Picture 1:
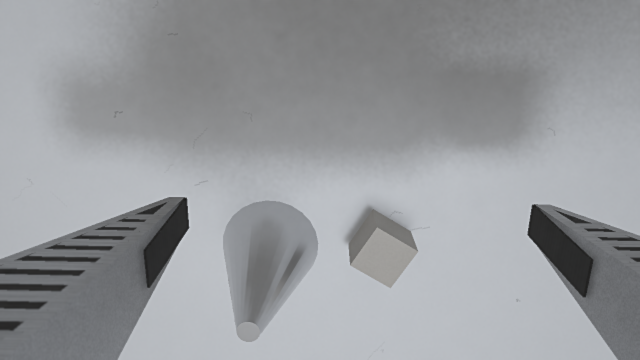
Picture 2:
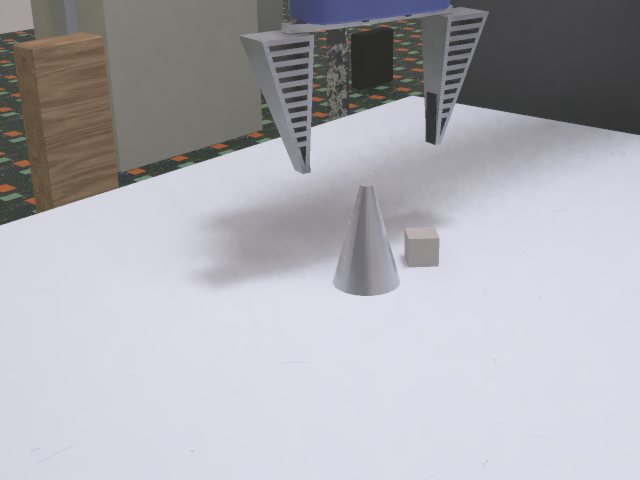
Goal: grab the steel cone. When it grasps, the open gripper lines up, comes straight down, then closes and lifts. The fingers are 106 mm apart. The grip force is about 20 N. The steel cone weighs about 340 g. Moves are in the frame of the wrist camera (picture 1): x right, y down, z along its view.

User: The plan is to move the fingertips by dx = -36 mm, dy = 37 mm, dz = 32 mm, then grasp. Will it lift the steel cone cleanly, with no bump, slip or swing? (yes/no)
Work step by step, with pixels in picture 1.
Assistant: Open fingertips: (115, 304) and (397, 311)
Their height above the table: 51 mm
Way in: clear.
The fingers overlap it by 17 mm from their tips.
Width at the pads: 16 mm
Once gripped, the pads press on it about 15° from head-on.
Weight: about 340 g
Center of mass: (265, 266), 1 mm horizontally from the middle of where it's gripped
The pads can hold that.
Answer: yes

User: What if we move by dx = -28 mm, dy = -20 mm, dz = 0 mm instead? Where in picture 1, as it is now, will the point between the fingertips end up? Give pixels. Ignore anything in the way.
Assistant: (268, 151)

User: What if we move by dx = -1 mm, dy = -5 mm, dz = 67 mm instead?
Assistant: (343, 193)
